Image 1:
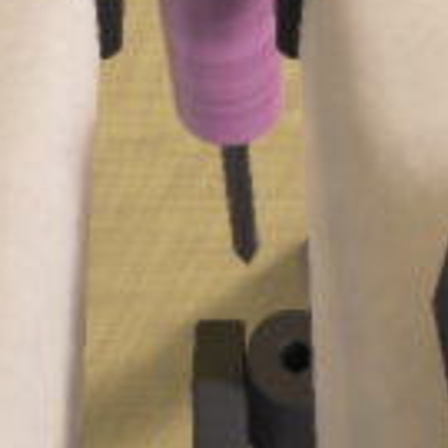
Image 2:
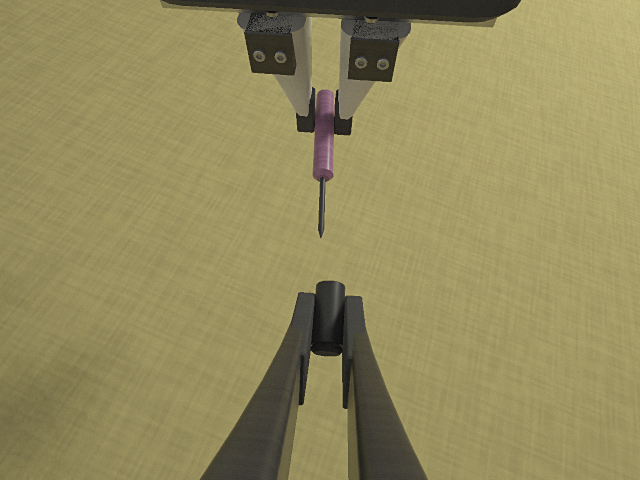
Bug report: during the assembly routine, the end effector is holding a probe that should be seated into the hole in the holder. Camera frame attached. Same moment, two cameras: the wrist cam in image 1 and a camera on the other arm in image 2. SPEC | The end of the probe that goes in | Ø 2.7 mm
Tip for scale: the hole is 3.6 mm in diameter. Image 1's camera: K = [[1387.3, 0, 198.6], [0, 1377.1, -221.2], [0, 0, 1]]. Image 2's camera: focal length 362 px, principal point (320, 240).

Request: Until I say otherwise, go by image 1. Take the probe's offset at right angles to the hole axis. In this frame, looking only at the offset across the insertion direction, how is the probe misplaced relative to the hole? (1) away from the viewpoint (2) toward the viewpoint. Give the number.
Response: 1
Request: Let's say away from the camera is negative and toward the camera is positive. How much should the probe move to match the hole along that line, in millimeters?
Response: +1 mm
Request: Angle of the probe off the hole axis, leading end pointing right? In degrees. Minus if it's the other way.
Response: 3
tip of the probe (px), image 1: (247, 263)
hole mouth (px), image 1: (295, 355)
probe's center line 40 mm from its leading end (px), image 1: (224, 54)
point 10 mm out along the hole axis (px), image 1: (297, 319)
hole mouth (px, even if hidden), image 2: (330, 285)
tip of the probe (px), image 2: (320, 238)
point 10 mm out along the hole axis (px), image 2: (332, 262)
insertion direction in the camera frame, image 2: [-0.07, 0.88, -0.47]
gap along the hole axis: 21 mm
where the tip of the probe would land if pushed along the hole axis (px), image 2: (316, 285)
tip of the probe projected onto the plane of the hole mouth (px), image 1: (248, 345)
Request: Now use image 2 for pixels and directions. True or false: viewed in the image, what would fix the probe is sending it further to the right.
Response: True
